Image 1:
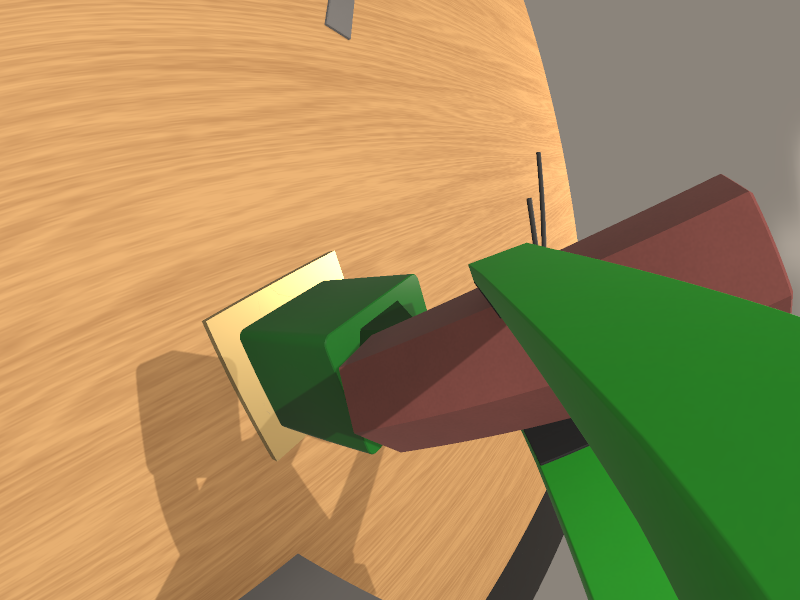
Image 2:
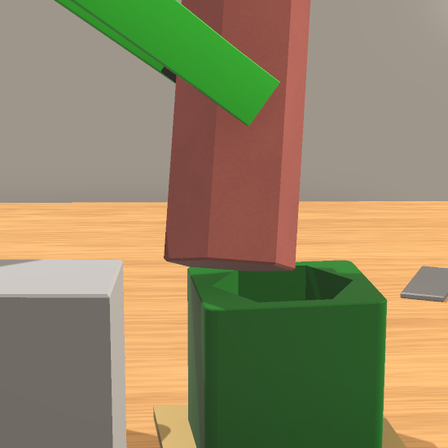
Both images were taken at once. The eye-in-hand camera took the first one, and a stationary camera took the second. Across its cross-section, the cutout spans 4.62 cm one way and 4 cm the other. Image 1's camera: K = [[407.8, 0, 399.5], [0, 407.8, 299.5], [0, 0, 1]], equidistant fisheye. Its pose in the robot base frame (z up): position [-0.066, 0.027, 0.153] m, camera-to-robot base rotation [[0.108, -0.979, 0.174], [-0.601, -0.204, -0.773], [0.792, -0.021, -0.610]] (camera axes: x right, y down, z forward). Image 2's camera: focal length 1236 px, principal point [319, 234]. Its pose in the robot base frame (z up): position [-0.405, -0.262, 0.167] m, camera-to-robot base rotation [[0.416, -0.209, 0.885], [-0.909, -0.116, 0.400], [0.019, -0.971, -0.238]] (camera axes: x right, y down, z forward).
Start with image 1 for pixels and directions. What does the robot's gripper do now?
Swing the grasped hexagonal piece's back end 19 degrees toward the bottom of the picture and 7 degrees to the far side, pivoting on its tip. Shift the grasped hexagonal piece 12.4 mm toward the top of the picture and 12.6 mm to the far side. Then guide it straight in.
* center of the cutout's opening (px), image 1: [395, 360]
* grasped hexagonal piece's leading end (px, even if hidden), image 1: [384, 393]
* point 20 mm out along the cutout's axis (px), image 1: [440, 364]
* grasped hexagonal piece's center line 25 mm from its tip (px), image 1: [441, 376]
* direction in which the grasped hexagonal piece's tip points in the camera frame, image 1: [-0.72, 0.35, 0.60]
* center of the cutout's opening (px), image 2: [283, 282]
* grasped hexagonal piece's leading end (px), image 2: [230, 266]
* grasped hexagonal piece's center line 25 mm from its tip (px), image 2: [235, 187]
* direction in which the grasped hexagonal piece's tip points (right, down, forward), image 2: [-0.06, 0.99, -0.10]
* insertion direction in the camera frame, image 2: [-0.02, 0.97, 0.24]
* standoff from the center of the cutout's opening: 6.8 mm
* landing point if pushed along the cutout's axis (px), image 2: [230, 286]
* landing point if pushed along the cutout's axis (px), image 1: [369, 391]
